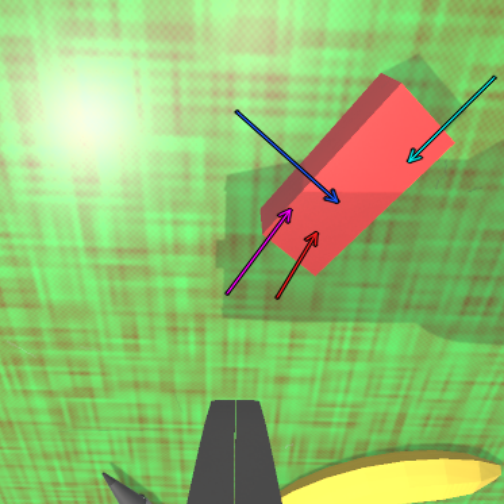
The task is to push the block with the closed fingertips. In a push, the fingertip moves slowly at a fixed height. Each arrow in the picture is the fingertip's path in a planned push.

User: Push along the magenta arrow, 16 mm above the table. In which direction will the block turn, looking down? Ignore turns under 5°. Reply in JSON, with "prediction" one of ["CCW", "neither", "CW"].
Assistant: {"prediction": "CW"}
